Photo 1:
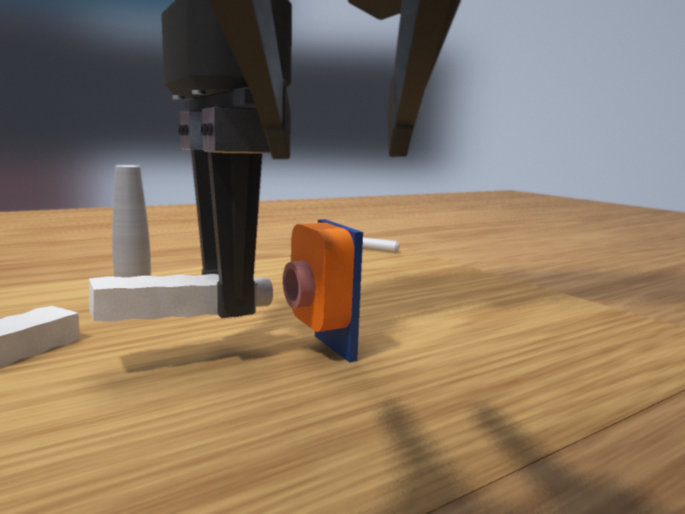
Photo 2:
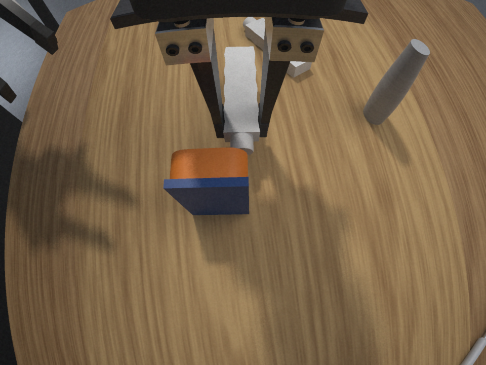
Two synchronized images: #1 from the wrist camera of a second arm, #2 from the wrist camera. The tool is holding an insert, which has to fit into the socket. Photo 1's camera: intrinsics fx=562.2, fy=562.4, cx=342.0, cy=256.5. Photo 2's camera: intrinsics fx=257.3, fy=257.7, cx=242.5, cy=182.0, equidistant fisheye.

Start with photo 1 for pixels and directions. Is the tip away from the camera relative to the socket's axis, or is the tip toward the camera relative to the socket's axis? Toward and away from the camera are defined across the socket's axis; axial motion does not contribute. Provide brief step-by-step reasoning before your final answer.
Photo 1: tip at [268, 291], socket at [291, 285]
Photo 2: tip at [242, 152], socket at [216, 157]
Let g be the gap along the axis, d the offset away from photo 1's camera, and s the offset downward in photo 1
s ≈ 2.0 mm
In photo 1 it looks 11.2 mm out along the axis: 0.92 g + 0.39 d = 11.2
In photo 2 it looks 14.6 mm across the axis (right is positive): 0.99 d - 0.17 s = 14.6
Solving: g = 5.8 mm, d = 15.1 mm
=> Away
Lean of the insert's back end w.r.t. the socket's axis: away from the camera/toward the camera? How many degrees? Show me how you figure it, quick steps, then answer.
If it were straight, the insert would be seen about 70° from end-on
It's seen about 68° from end-on
Its back end leans 70 - 68 = 2° toward the camera, so its tip points away from the camera
=> 2° toward
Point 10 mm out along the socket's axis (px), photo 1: [270, 287]
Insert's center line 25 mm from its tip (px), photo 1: [215, 294]
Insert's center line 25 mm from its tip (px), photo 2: [241, 113]
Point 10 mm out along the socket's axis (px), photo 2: [216, 141]
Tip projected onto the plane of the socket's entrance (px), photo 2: [242, 161]
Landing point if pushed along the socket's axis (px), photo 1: [279, 290]
